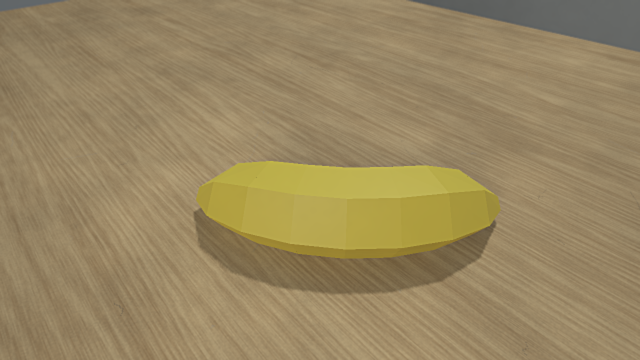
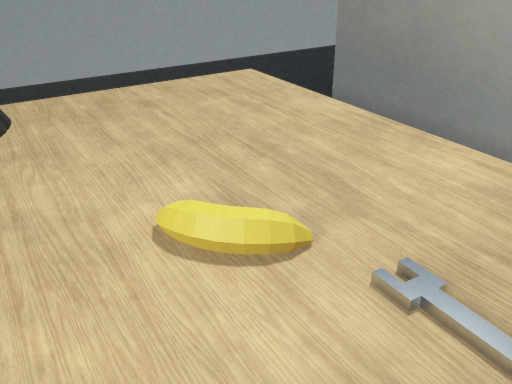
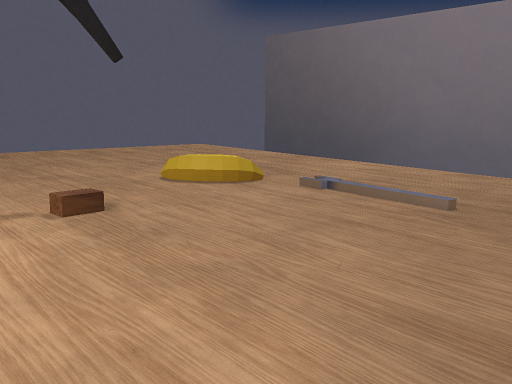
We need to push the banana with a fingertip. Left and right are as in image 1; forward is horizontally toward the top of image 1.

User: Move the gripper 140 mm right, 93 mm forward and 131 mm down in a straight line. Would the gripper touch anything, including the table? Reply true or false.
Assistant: true
